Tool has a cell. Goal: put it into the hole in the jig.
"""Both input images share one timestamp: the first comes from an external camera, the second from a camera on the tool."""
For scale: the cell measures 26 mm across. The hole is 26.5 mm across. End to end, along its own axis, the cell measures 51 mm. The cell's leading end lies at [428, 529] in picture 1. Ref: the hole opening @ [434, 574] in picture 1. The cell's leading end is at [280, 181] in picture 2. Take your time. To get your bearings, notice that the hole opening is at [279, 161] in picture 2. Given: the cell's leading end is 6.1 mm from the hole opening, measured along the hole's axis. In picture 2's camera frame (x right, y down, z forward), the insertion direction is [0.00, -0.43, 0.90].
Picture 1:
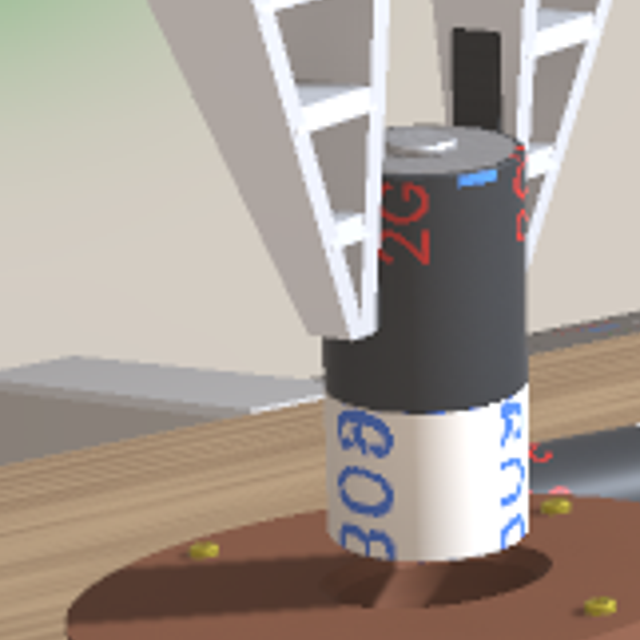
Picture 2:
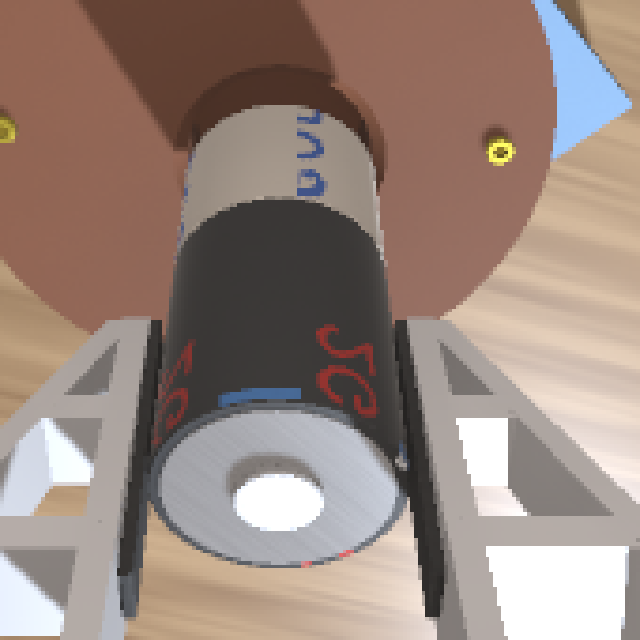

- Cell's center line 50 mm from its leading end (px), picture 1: [420, 148]
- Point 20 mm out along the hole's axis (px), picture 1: [418, 425]
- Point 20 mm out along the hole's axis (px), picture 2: [282, 240]
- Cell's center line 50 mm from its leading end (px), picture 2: [278, 492]
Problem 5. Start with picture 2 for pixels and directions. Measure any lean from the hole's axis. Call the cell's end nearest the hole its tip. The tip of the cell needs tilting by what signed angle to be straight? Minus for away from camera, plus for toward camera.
-7°
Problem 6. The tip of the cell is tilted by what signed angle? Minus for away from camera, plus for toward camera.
+7°
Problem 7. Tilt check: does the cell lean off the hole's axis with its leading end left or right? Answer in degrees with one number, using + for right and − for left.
1
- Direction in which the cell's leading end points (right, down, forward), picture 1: [0.04, 0.90, 0.44]
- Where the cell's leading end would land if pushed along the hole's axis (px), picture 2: [280, 159]
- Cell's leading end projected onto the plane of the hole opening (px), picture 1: [433, 574]
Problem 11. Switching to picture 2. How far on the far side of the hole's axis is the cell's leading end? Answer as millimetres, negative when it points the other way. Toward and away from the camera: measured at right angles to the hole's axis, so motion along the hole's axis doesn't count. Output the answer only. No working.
0
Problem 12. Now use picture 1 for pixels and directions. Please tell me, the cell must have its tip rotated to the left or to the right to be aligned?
To the right.
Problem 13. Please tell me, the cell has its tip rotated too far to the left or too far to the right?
Too far to the left.
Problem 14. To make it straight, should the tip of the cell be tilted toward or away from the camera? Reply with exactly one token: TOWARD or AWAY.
TOWARD
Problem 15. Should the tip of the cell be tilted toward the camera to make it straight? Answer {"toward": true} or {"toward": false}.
{"toward": true}
